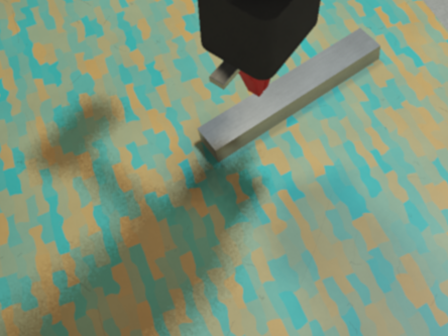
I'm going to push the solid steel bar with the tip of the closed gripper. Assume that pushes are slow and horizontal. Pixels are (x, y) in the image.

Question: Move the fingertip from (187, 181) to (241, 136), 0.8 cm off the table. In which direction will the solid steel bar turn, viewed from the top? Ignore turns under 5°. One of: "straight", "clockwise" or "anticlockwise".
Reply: straight
